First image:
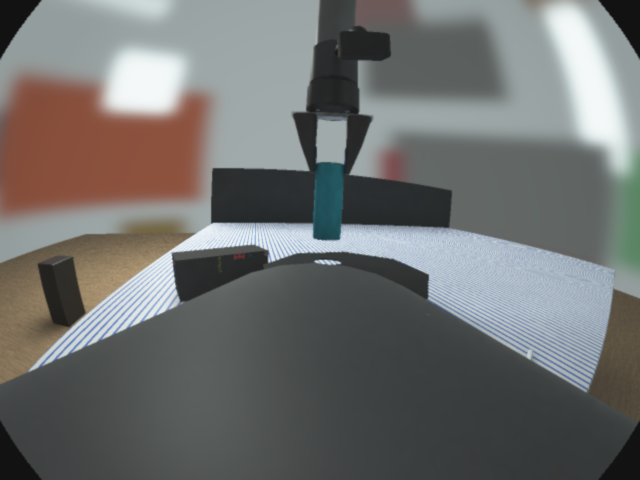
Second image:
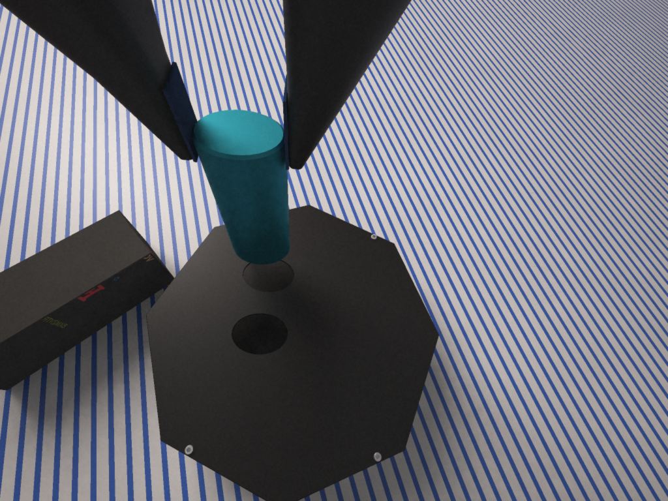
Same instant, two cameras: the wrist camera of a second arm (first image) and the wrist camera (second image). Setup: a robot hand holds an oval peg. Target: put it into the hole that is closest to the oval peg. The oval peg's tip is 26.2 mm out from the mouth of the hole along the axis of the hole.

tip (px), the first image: (326, 238)
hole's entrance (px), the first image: (327, 261)
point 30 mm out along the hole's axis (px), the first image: (328, 236)
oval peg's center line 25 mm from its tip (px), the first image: (327, 218)
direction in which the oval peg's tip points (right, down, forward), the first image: [-0.05, 0.98, 0.17]
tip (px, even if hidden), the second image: (262, 247)
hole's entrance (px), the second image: (268, 274)
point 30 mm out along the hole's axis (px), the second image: (265, 255)
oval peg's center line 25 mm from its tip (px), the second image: (257, 226)
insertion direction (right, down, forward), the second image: [-0.11, 0.45, 0.89]
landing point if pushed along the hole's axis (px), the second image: (265, 264)
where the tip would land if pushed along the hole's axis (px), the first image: (325, 259)
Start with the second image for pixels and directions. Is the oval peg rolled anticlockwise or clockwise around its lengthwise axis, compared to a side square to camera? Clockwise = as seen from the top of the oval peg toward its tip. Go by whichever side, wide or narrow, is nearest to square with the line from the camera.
clockwise
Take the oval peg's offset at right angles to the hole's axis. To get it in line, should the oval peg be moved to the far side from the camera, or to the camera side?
To the camera side, 7.8 mm.
